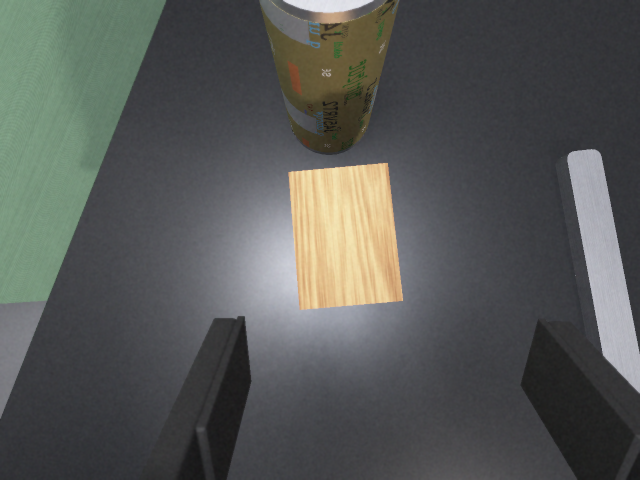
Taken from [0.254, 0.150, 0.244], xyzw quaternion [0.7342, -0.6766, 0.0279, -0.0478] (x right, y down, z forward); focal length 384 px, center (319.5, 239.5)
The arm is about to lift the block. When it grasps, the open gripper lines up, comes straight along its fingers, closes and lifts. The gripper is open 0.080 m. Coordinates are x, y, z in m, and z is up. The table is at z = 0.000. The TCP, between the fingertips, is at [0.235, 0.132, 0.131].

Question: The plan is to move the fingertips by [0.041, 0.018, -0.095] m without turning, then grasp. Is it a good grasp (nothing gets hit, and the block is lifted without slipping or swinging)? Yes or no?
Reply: Yes
